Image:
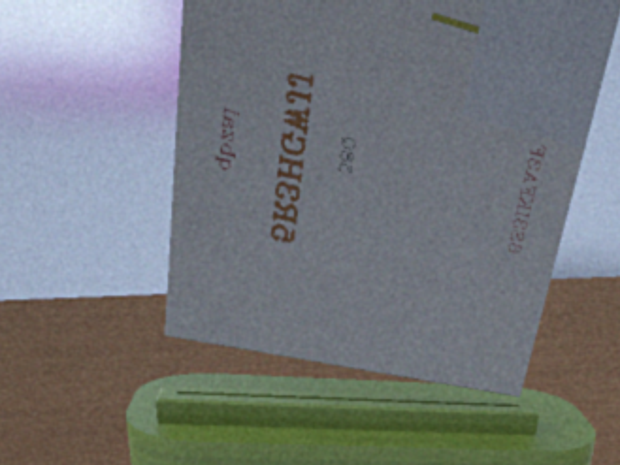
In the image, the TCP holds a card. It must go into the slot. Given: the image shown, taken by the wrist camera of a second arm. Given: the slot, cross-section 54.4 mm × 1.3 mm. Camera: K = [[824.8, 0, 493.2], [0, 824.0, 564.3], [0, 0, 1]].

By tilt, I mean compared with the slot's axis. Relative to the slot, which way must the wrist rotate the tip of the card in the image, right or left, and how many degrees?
Right, 7 degrees

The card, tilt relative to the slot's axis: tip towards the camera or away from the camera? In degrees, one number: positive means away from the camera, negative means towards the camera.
-1

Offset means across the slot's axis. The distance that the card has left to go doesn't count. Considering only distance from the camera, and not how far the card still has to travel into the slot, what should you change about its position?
Move it farther from the camera

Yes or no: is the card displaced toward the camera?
Yes

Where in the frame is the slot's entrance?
(356, 399)

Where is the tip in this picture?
(353, 367)

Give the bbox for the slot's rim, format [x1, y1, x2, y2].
[183, 391, 514, 406]

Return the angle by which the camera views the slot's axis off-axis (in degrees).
71

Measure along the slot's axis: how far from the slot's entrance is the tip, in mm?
6.2 mm

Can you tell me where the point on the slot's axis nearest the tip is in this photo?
(357, 361)

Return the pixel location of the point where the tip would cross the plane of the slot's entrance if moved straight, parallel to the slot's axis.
(352, 406)

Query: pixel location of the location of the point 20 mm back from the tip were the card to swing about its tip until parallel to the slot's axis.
(357, 229)
